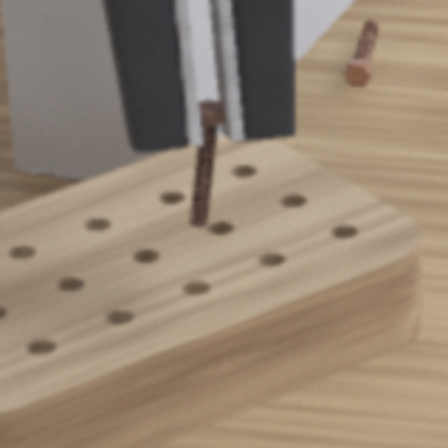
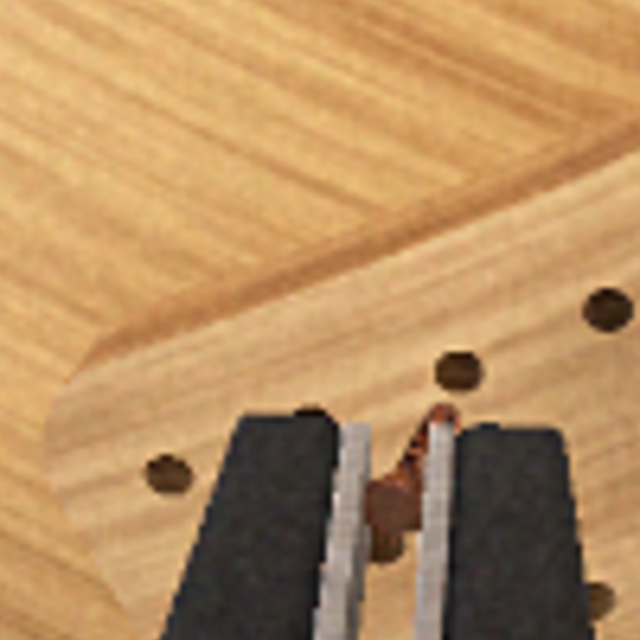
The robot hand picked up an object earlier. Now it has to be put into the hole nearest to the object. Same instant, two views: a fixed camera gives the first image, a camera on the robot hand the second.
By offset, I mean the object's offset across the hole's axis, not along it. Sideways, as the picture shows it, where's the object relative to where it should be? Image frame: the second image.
Too far left
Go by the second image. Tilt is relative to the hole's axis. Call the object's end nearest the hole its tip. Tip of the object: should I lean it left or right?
Left.
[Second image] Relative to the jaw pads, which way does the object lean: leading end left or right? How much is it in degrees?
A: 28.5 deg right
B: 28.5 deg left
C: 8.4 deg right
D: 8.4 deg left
C
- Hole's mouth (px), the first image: [196, 288]
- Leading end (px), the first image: [198, 223]
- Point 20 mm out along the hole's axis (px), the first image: [189, 173]
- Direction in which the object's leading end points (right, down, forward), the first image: [-0.12, 0.84, 0.52]
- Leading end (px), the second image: [444, 417]
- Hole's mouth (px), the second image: [459, 372]
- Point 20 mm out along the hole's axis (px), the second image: [451, 458]
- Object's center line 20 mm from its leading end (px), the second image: [392, 510]
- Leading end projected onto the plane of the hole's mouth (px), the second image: [449, 371]
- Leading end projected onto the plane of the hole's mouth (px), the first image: [201, 287]
